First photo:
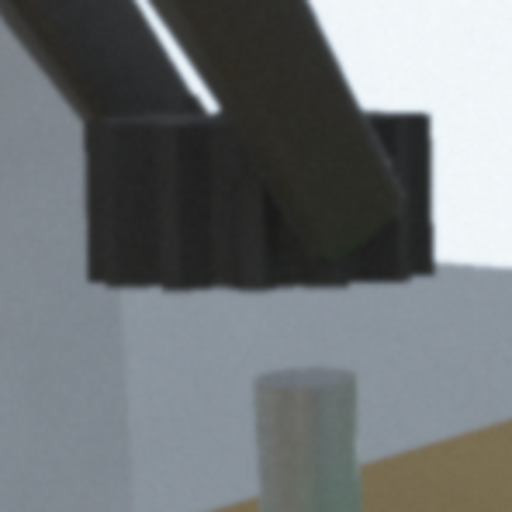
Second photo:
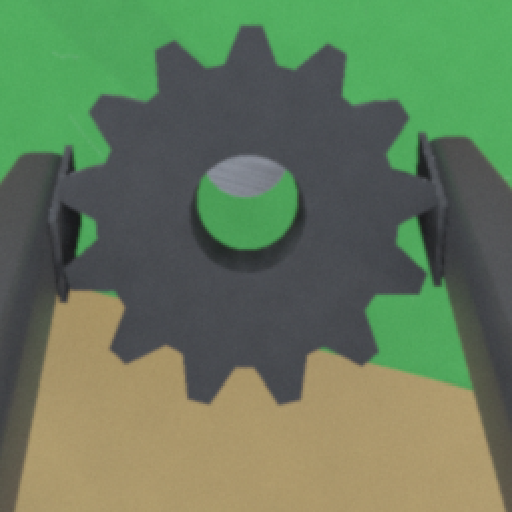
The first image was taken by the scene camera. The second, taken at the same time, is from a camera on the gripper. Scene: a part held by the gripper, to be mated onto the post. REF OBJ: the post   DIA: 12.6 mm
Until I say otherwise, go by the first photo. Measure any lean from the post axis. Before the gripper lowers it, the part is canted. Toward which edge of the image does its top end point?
Right
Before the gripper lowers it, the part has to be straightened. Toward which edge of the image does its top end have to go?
Left
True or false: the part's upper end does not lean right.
false
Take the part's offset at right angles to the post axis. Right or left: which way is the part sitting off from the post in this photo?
left
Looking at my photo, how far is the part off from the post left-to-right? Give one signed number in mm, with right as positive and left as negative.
-5 mm
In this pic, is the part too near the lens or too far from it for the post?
Too near
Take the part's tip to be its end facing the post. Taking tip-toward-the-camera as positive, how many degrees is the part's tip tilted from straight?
5 degrees
